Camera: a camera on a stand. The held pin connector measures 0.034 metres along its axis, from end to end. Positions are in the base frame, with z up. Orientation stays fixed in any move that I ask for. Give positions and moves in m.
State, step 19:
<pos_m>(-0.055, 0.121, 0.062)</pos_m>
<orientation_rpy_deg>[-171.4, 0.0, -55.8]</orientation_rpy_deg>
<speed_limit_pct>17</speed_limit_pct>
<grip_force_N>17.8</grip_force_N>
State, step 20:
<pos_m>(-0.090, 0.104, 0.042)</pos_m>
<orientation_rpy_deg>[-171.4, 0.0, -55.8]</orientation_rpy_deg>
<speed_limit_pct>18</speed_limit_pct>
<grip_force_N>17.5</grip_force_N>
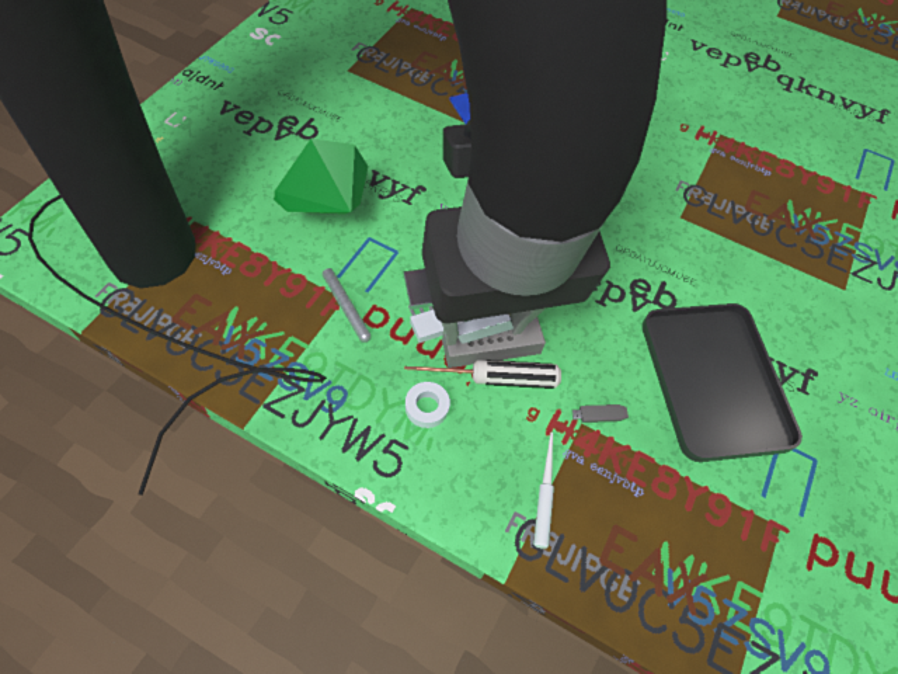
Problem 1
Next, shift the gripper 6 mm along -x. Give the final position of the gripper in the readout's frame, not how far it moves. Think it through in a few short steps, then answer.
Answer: Now at (-0.090, 0.104, 0.042)
Move by (-0.006, 0.000, 0.000)
x: -0.090 - 0.006 = -0.096
y: 0.104 + 0.000 = 0.104
z: 0.042 + 0.000 = 0.042
Final answer: (-0.096, 0.104, 0.042)
